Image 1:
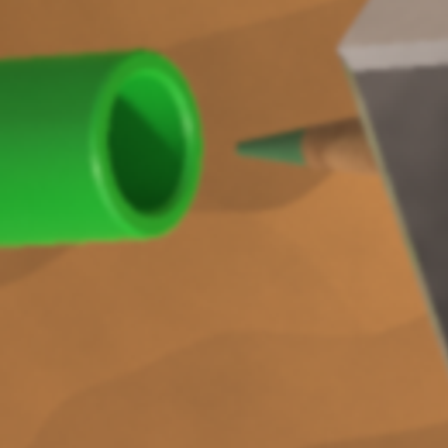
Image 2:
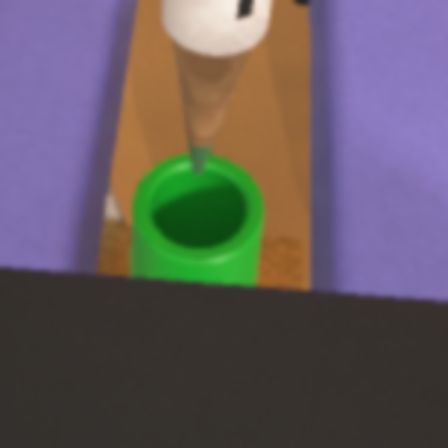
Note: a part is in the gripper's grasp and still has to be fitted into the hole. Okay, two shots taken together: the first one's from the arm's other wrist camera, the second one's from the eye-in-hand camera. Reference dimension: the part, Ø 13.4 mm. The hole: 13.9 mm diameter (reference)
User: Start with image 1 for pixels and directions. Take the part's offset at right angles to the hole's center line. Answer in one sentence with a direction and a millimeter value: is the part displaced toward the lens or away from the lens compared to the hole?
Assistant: It is displaced 2.4 mm toward the lens.
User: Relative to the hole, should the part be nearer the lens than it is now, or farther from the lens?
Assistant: Farther
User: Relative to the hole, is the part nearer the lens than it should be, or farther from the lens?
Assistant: Nearer
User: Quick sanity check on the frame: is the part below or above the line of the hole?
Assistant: Below
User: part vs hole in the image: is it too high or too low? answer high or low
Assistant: low
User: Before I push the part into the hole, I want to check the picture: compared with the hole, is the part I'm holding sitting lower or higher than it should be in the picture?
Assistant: lower
